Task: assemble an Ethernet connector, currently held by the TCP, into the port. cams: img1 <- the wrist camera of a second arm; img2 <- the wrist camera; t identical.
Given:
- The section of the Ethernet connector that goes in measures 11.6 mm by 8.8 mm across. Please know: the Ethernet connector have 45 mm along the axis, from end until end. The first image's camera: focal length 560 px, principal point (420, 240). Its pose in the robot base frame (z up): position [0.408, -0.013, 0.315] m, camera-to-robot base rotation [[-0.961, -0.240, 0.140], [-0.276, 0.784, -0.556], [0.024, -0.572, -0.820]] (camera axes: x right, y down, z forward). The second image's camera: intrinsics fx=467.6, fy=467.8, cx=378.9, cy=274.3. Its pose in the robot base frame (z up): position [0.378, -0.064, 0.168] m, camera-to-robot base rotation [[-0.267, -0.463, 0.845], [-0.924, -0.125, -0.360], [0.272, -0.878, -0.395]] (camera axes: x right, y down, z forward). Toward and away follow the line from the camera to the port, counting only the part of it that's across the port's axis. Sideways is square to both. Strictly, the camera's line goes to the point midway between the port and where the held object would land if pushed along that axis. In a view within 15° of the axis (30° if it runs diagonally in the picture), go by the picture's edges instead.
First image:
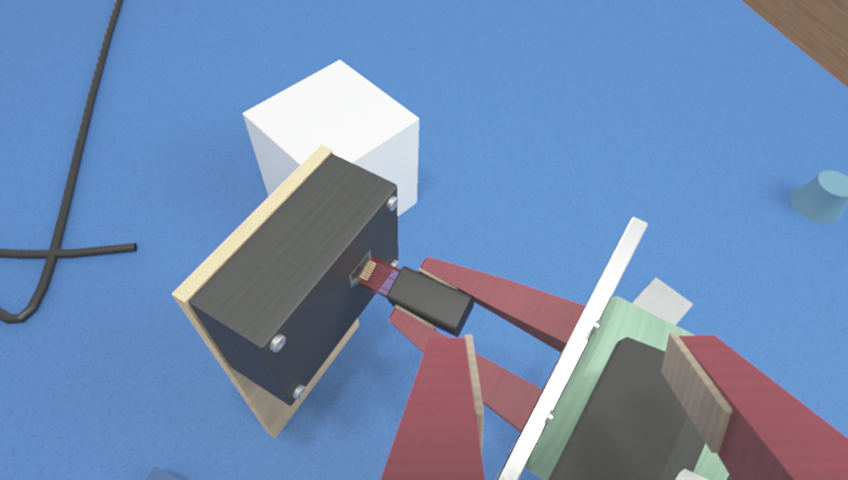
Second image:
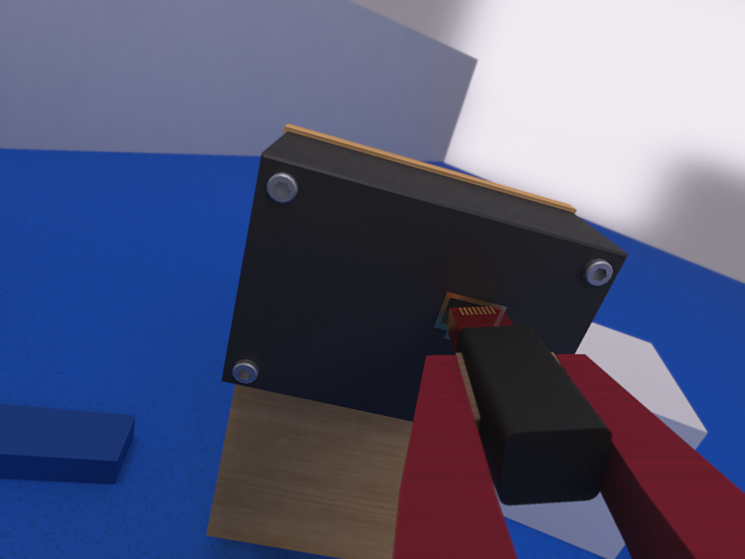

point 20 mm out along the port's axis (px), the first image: (402, 292)
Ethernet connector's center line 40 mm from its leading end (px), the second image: (541, 444)
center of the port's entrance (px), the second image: (470, 317)
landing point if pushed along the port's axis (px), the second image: (471, 314)
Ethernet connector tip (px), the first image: (365, 270)
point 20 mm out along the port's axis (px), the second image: (489, 368)

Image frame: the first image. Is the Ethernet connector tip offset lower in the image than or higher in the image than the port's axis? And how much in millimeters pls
higher, 0.4 mm

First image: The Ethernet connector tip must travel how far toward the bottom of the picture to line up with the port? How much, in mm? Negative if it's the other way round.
+0.4

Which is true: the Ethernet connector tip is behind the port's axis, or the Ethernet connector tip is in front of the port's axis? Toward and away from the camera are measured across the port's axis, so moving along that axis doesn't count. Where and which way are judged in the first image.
in front

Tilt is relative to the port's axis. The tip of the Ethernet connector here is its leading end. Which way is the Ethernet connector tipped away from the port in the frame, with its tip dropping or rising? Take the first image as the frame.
dropping

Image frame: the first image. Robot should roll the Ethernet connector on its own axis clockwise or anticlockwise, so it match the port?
clockwise

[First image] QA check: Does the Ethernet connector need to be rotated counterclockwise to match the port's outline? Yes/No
No

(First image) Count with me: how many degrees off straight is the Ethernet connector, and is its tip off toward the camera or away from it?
2 degrees, away from the camera.

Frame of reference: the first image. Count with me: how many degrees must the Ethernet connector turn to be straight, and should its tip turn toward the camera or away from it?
2 degrees, toward the camera.
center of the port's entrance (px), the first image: (360, 269)
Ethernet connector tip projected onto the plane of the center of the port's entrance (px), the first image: (360, 268)
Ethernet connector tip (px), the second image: (473, 319)
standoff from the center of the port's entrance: 2.4 mm

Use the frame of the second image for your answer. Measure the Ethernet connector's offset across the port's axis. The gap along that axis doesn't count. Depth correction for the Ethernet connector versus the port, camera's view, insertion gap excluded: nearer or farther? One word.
farther
